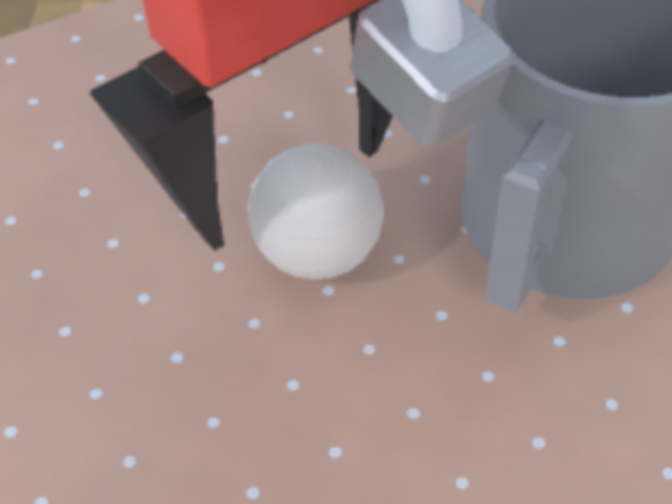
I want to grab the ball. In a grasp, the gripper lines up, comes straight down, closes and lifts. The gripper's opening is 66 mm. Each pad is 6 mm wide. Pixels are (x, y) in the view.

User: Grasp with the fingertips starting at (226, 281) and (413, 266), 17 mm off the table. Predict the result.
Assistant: It slips out as the fingers close.
